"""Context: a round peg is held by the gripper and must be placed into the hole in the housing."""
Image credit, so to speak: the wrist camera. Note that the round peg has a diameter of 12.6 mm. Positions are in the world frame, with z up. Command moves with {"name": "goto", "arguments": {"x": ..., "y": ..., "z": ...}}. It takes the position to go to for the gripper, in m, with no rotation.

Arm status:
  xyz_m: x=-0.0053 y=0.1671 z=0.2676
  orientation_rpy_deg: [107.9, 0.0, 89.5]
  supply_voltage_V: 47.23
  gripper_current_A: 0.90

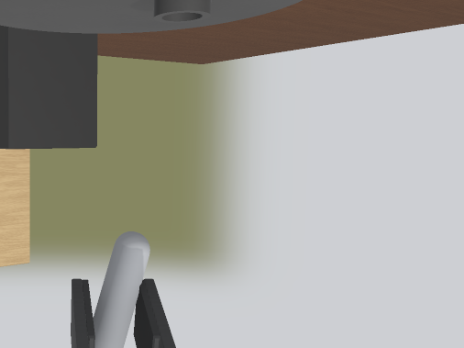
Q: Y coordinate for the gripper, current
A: 0.1671

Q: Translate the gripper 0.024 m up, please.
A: {"name": "goto", "arguments": {"x": -0.0053, "y": 0.1671, "z": 0.2916}}
